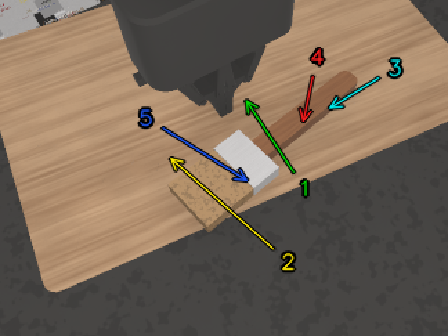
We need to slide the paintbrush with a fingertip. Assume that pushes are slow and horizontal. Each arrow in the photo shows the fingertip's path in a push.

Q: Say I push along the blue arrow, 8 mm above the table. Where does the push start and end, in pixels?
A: From (162, 128) to (246, 180)

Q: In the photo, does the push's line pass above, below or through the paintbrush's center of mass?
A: Below it

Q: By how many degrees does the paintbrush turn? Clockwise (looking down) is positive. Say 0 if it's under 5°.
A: -23
